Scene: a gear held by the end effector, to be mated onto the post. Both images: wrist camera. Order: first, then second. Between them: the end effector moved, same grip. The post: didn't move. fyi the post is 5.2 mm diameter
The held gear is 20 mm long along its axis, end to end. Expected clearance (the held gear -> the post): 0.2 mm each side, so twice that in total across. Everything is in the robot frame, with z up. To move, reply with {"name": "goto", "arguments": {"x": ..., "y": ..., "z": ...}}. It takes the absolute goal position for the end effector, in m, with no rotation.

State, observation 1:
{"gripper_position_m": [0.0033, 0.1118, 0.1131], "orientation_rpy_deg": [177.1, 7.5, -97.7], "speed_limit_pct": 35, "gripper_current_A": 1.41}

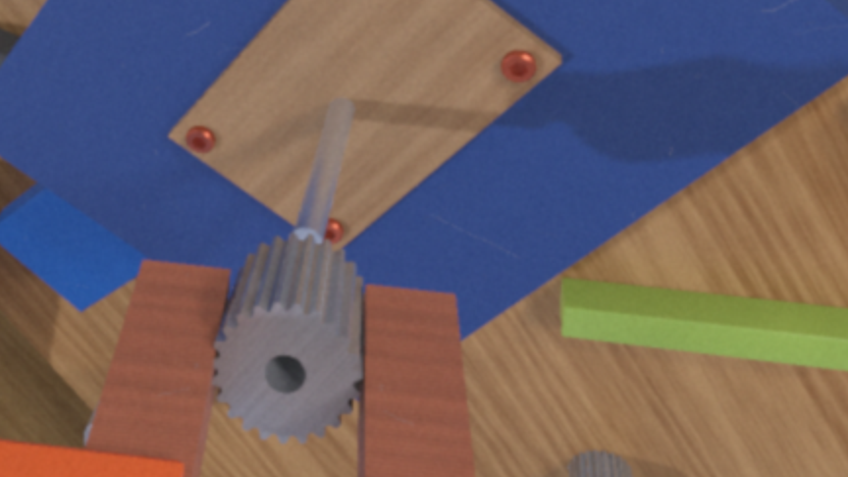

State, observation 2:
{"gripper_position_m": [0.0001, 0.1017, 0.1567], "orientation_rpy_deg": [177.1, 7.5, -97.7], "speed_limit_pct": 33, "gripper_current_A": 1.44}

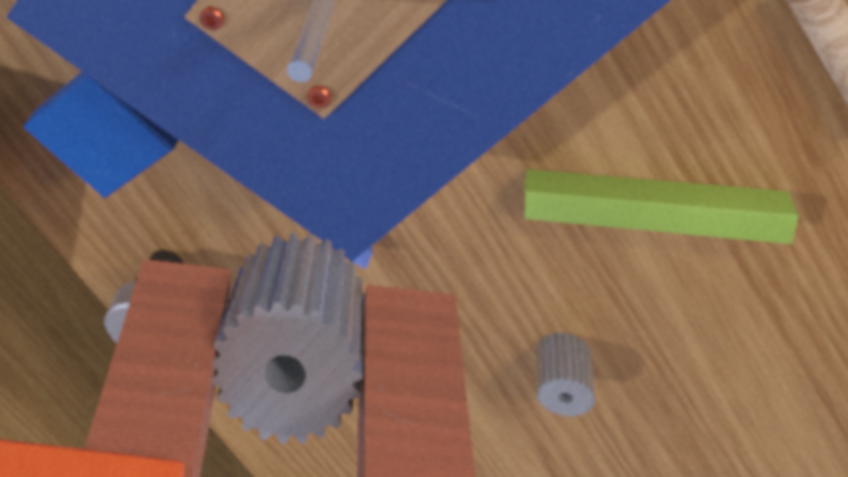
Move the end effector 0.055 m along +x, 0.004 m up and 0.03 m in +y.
{"name": "goto", "arguments": {"x": 0.0551, "y": 0.1317, "z": 0.1607}}
